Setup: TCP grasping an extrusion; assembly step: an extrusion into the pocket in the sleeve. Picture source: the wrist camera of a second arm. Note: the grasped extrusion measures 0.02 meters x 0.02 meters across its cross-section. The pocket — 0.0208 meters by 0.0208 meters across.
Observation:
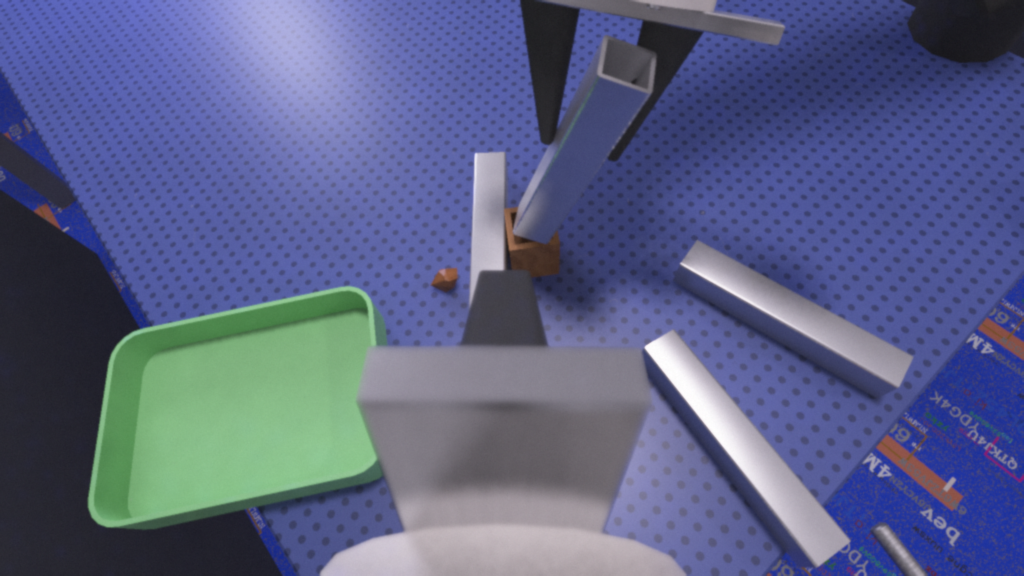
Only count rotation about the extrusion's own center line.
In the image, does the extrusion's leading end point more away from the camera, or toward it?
away
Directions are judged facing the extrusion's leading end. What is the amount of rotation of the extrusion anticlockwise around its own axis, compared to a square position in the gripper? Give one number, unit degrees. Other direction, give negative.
-11
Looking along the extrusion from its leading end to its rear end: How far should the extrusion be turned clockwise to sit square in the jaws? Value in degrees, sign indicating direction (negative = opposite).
-11
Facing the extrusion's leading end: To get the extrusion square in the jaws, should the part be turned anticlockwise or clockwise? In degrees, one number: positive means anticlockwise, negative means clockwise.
+11
